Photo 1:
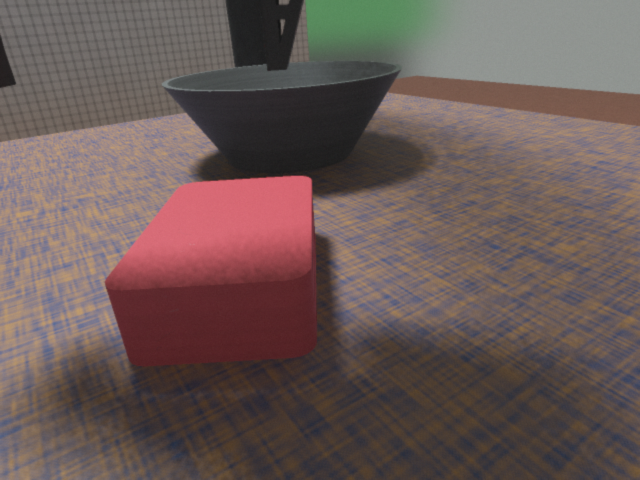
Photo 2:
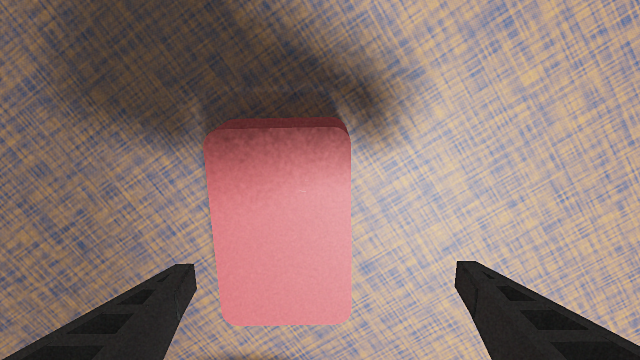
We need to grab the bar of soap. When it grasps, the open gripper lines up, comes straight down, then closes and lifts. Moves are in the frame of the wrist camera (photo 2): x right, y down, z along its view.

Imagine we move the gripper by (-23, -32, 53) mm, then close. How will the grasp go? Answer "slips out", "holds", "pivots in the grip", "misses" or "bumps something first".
holds

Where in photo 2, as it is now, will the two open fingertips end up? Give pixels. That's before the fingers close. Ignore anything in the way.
(179, 170) and (358, 168)

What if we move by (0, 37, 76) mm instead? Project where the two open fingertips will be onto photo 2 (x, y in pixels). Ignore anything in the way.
(244, 315) and (402, 314)

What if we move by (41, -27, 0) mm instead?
(336, 184) and (596, 181)
